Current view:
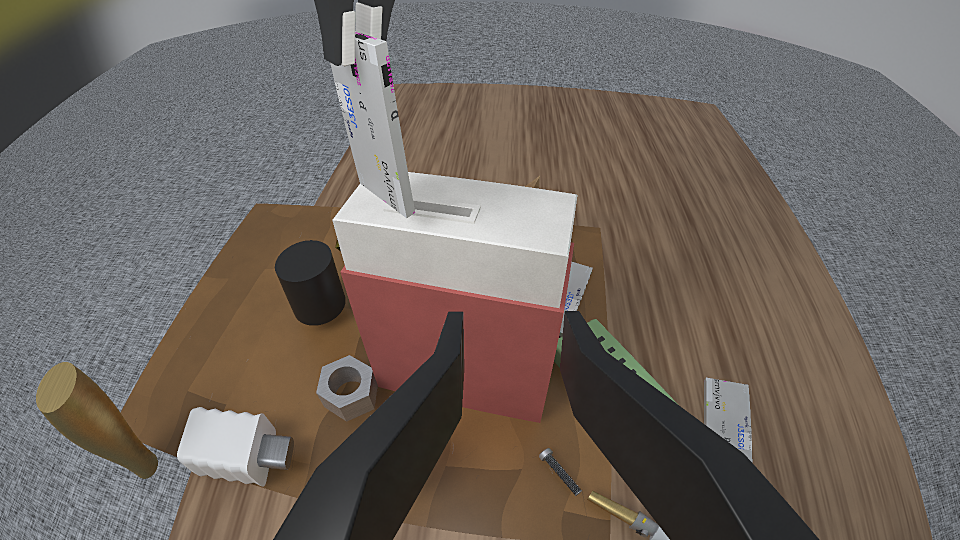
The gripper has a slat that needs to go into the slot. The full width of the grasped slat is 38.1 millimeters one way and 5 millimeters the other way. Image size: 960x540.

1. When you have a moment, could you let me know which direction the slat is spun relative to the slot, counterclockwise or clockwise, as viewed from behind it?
Clockwise
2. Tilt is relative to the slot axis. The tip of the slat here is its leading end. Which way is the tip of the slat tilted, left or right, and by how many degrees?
Right, 3 degrees
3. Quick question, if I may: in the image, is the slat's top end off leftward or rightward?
It is off 3° leftward.
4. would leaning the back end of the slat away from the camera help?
yes
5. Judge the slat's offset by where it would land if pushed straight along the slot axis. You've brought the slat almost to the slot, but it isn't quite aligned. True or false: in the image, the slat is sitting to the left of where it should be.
True
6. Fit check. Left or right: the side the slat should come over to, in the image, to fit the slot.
Right
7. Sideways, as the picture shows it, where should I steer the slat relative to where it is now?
Further right
